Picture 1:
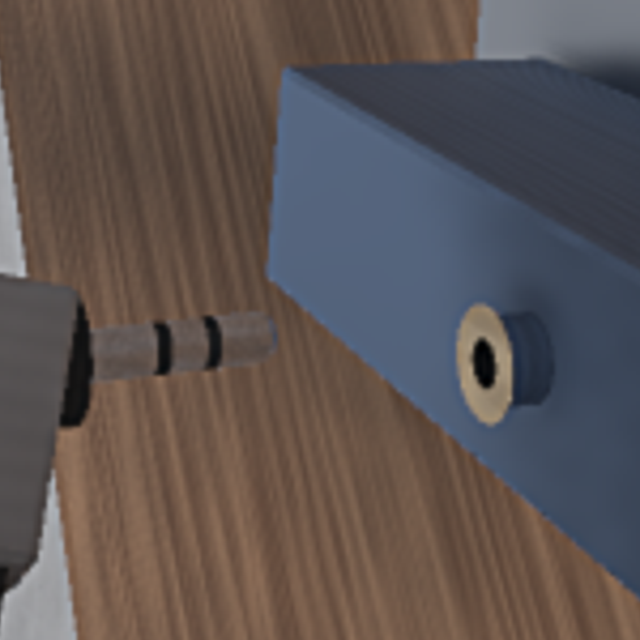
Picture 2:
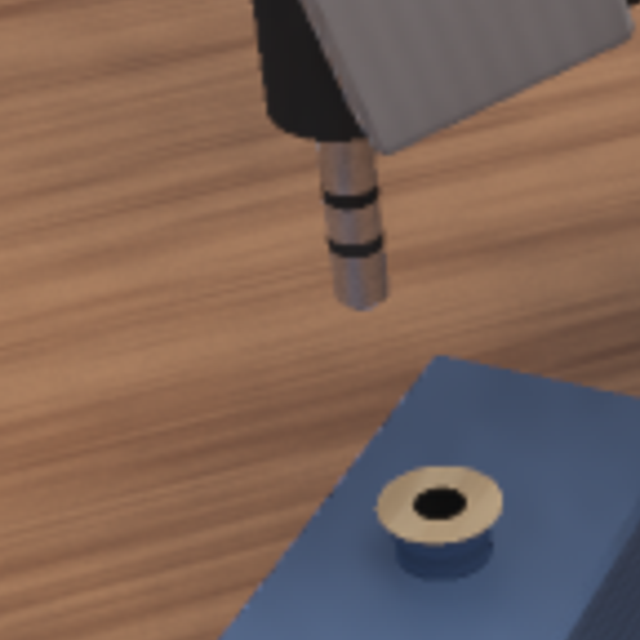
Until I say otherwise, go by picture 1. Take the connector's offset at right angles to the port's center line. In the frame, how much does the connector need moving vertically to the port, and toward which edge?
3.6 mm, toward the bottom edge
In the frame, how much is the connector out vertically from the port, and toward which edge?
3.6 mm, toward the top edge
